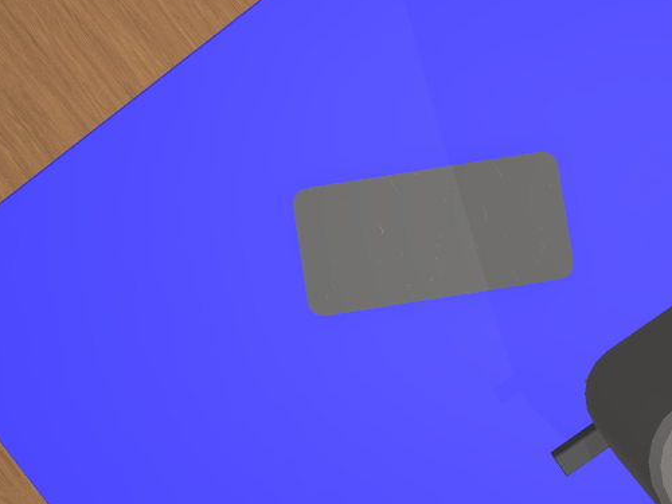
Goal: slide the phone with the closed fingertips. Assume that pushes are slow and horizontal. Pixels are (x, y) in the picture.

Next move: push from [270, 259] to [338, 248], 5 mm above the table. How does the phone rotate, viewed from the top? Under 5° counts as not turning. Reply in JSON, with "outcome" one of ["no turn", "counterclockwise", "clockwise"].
{"outcome": "no turn"}
